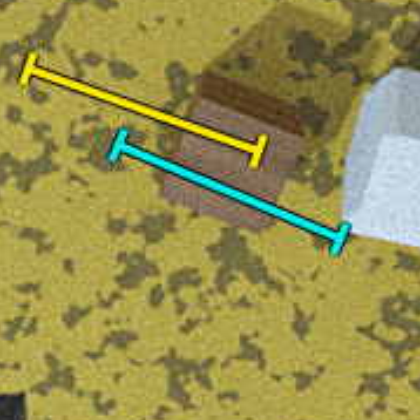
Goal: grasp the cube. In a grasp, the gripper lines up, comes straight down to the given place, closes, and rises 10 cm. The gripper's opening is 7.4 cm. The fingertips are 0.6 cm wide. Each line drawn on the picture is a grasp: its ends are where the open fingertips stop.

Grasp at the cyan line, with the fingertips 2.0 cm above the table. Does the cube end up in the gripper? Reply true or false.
true
